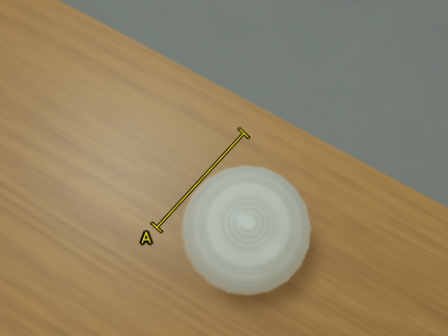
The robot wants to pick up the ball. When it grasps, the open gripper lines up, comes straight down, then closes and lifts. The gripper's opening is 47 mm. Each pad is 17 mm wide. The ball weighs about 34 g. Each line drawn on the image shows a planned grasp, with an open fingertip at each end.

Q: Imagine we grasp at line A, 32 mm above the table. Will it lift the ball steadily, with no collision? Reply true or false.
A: false
